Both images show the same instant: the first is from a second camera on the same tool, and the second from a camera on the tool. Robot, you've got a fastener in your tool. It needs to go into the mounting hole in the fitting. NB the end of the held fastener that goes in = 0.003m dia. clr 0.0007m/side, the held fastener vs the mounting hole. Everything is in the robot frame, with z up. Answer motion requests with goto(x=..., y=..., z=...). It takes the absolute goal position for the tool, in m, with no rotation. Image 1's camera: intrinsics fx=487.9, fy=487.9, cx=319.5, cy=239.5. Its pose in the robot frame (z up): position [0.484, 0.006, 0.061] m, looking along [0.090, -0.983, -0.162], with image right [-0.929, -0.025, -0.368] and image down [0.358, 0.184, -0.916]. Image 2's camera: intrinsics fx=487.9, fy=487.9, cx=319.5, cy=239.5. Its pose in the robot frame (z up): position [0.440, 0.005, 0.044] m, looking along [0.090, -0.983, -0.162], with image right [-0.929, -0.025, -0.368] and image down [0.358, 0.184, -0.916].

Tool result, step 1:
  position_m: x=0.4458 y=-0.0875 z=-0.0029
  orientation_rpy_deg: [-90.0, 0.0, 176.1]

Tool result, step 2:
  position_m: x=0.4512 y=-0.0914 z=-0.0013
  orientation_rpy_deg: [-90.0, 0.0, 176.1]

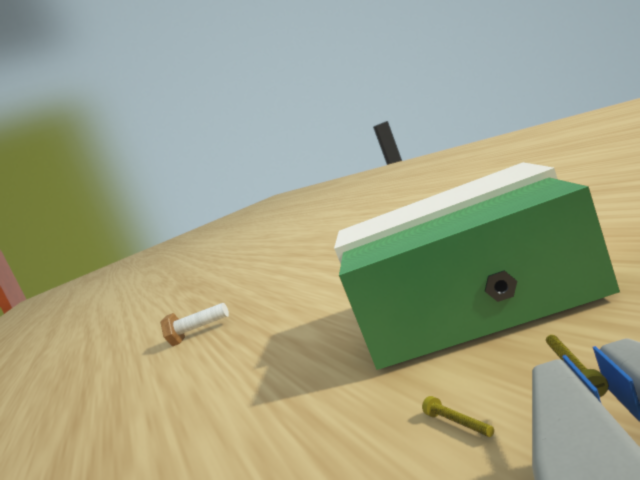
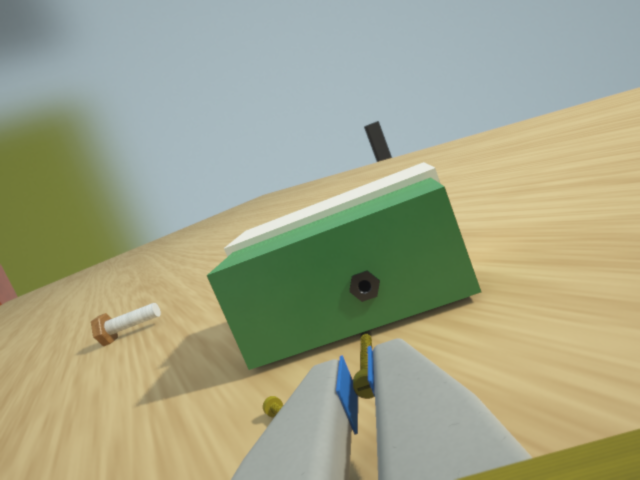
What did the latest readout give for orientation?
[-90.0, 0.0, 176.1]
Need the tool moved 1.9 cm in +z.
goto(x=0.4512, y=-0.0914, z=0.0177)
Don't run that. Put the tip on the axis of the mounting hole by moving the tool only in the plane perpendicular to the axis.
goto(x=0.4517, y=-0.0914, z=-0.0013)
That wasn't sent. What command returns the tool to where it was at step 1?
goto(x=0.4458, y=-0.0875, z=-0.0029)
